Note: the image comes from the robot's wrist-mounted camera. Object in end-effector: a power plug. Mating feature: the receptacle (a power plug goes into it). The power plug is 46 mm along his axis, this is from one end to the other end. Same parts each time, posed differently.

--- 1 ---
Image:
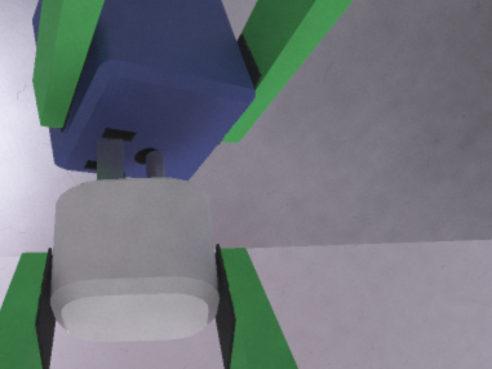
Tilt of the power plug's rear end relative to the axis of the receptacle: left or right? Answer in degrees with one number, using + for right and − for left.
-9.0
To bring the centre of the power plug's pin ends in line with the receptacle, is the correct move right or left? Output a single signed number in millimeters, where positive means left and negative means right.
1.0
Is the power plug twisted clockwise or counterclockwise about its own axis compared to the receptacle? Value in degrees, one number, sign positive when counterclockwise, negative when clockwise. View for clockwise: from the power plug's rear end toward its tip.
26.6
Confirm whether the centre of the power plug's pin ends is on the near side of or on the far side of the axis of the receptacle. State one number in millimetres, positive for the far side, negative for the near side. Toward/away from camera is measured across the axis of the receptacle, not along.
-1.9
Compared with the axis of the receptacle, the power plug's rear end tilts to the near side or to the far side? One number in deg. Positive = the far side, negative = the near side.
-4.6
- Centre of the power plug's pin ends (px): (132,156)

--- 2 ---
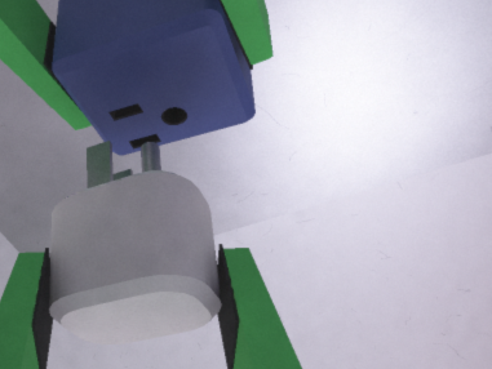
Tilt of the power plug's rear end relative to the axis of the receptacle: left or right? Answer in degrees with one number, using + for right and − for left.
2.8
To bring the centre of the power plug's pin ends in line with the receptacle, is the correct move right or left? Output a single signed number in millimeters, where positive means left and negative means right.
-6.4
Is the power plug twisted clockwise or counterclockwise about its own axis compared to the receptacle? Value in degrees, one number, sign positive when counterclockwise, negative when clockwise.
0.7
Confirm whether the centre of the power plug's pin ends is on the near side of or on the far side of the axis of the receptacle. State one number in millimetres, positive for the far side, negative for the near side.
-1.6
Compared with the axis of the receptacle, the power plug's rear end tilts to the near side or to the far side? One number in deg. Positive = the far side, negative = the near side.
-0.4
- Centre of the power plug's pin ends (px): (128,153)

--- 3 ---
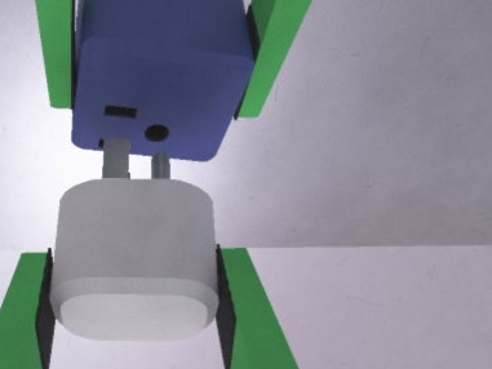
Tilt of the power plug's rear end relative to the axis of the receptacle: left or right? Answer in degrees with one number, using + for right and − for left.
-2.3
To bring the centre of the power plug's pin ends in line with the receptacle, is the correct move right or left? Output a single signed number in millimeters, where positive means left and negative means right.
0.4
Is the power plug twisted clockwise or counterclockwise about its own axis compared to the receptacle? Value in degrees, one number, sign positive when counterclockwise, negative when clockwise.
10.6
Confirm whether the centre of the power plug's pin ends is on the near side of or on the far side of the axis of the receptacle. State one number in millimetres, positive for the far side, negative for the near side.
-3.2
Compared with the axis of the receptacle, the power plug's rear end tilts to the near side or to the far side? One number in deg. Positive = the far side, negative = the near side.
-0.2
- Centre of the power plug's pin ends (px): (137,156)

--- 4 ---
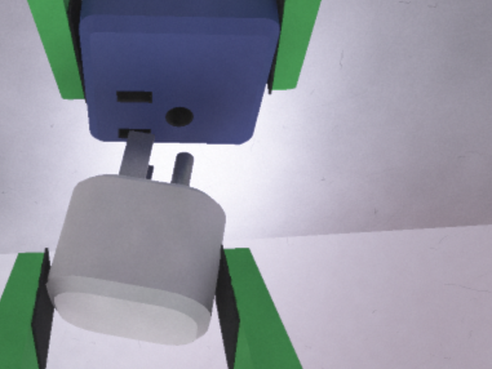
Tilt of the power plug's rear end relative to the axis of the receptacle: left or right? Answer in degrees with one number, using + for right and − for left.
-9.6
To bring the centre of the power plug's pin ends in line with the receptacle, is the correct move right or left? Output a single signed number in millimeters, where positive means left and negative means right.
1.9
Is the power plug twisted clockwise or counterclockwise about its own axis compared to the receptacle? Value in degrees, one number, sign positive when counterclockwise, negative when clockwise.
0.5
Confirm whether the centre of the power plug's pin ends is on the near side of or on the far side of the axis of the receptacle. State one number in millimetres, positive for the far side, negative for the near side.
7.4
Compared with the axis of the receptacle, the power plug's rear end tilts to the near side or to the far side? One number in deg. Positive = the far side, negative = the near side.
3.1
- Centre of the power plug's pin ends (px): (162,152)

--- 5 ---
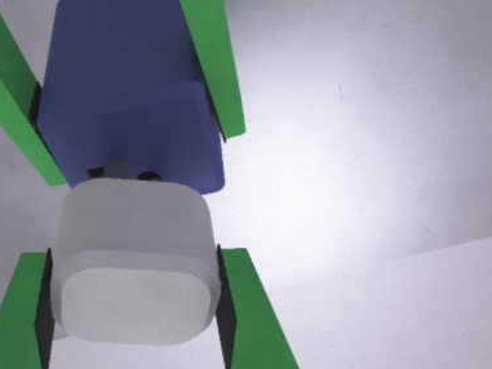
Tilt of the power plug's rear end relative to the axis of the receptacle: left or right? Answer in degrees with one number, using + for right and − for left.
0.8
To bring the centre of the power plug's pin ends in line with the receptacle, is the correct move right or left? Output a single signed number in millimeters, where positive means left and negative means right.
1.5
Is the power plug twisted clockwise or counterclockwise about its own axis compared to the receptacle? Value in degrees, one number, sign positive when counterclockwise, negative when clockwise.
-21.0
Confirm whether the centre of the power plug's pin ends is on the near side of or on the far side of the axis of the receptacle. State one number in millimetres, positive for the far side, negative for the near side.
-2.1
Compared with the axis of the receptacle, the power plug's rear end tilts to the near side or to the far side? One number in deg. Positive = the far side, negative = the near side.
-9.9
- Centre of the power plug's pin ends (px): (133,182)

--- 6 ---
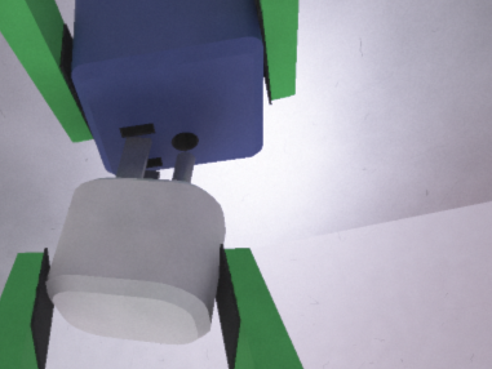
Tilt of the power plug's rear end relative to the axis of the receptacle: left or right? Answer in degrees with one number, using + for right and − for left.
-13.0
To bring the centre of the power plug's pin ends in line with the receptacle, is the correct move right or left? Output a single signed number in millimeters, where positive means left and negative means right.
0.3
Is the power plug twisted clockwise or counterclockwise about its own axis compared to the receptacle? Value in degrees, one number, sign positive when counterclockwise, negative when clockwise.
0.9
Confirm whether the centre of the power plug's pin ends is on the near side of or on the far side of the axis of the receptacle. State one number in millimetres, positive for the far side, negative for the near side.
1.9
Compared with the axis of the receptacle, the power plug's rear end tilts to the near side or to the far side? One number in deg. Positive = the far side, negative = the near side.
1.0
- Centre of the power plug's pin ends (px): (163,156)

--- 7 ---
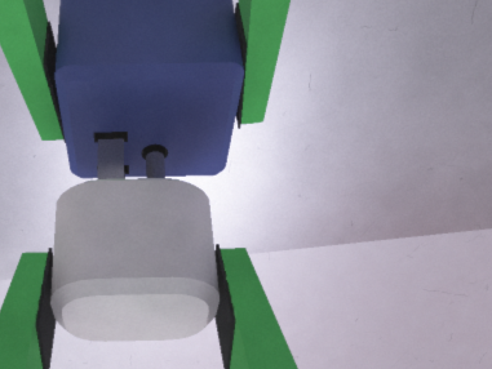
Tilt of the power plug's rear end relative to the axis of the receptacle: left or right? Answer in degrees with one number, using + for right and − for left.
0.0
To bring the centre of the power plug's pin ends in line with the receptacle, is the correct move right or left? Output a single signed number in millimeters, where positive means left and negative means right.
0.0
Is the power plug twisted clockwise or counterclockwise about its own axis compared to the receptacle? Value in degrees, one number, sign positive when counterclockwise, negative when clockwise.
0.0
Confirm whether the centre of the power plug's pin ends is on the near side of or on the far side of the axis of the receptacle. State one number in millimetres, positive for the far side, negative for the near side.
0.0
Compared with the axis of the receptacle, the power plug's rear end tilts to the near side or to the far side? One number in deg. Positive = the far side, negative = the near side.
0.0
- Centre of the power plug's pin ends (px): (132,156)

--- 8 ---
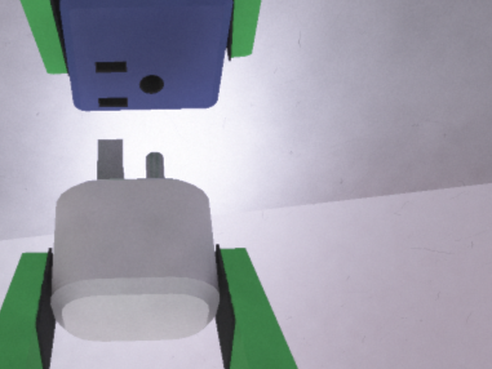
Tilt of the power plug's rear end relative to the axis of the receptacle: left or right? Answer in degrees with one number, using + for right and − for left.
0.1
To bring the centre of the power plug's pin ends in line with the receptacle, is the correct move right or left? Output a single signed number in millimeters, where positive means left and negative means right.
-0.2
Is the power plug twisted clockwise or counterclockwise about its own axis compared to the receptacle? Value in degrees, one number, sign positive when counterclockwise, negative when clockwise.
0.0
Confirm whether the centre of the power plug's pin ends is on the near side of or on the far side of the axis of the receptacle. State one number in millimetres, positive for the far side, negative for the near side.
0.0
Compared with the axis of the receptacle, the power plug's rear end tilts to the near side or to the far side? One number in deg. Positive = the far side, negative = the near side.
0.0
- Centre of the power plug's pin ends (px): (131,156)
